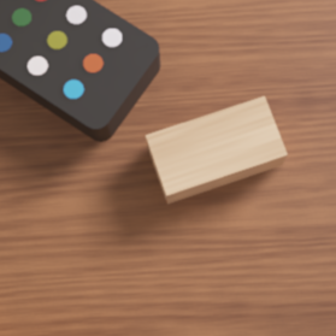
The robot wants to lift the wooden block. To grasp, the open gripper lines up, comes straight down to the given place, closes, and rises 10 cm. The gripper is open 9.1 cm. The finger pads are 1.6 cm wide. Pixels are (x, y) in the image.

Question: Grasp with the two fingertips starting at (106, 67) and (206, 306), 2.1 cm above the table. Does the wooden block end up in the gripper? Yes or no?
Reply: No
